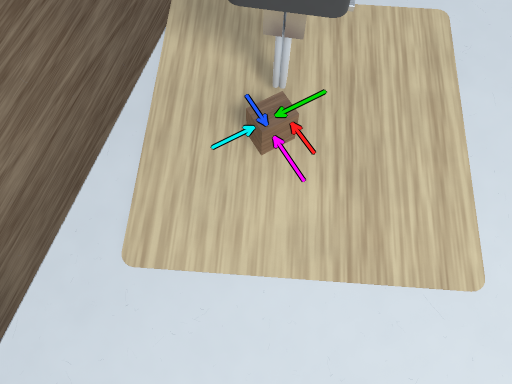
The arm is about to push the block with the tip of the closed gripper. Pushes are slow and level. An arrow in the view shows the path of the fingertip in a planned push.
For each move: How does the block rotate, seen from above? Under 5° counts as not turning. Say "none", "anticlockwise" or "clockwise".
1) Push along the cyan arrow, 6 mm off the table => clockwise
